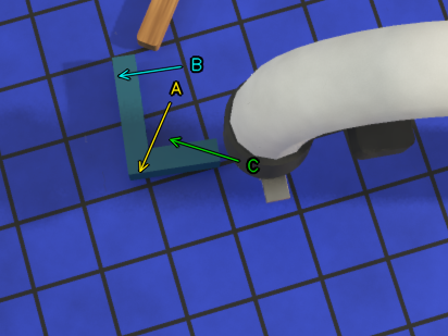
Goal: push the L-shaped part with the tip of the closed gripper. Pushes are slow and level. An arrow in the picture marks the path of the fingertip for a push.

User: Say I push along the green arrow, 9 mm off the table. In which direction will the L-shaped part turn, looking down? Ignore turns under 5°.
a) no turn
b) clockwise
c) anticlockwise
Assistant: a
